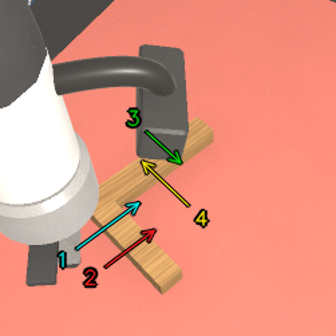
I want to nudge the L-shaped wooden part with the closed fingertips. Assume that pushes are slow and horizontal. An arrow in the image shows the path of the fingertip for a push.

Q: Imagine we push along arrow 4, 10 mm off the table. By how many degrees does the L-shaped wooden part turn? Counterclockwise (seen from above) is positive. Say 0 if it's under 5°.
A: 18
